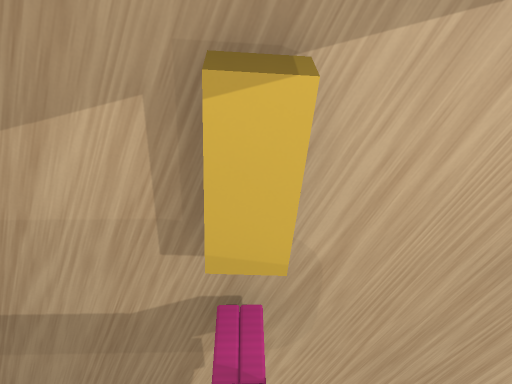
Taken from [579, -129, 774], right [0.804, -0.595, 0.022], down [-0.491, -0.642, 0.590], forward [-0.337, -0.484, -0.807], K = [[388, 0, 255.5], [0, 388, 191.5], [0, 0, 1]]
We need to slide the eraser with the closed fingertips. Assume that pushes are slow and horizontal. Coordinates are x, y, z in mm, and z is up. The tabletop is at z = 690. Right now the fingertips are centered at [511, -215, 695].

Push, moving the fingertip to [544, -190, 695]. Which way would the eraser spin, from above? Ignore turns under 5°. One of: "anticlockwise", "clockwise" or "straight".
anticlockwise

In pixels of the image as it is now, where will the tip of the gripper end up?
[277, 228]

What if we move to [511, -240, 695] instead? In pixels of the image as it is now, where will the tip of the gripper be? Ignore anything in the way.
[282, 352]

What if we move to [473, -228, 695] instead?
[181, 373]

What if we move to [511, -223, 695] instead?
[253, 329]
